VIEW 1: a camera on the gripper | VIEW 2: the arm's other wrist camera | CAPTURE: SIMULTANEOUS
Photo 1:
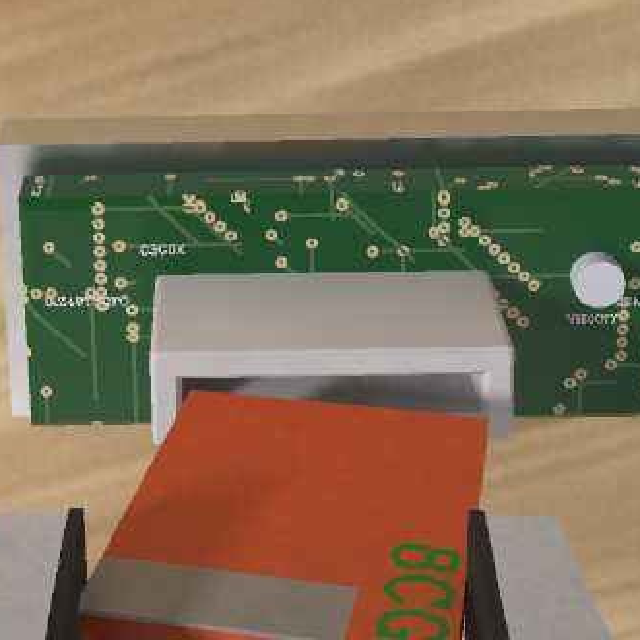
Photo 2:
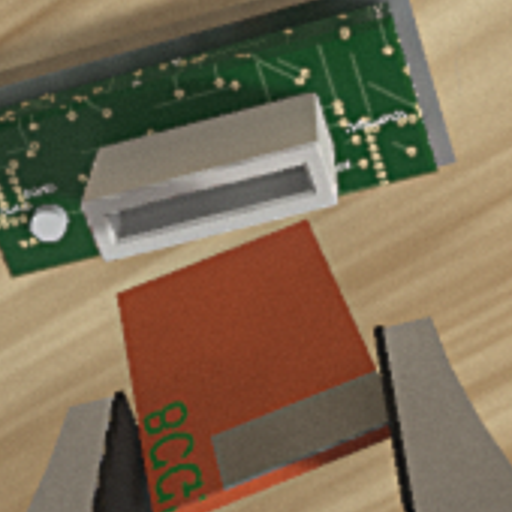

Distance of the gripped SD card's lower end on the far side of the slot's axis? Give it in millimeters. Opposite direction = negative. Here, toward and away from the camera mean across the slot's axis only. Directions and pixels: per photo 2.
3
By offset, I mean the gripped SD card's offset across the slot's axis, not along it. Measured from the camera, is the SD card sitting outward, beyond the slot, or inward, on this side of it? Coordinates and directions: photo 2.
Outward
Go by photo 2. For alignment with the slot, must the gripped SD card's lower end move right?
No
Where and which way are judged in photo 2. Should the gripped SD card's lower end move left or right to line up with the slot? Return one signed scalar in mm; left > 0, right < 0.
1
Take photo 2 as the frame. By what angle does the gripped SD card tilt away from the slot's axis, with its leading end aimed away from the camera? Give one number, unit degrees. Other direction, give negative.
-1
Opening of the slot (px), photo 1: [332, 399]
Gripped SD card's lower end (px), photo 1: [336, 414]
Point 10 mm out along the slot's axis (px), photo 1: [341, 469]
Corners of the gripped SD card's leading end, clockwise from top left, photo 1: [191, 388], [487, 417], [487, 442], [191, 412]
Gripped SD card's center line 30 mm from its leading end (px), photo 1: [265, 630]
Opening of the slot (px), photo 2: [208, 204]
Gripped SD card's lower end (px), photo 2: [214, 261]
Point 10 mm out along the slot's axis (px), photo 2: [202, 251]
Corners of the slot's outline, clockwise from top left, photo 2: [105, 217], [303, 166], [312, 192], [115, 242]
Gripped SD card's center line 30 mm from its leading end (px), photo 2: [275, 458]
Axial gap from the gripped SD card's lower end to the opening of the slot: 7 mm
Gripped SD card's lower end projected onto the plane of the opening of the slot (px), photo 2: [217, 226]
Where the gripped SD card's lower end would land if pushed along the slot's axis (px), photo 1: [330, 365]
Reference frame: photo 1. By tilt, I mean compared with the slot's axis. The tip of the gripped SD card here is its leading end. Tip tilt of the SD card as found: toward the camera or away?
As found, the tip is tilted 8° away from the camera.
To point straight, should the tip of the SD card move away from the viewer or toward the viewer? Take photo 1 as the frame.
toward
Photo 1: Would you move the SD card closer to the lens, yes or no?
No
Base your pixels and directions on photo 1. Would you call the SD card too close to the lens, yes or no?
Yes
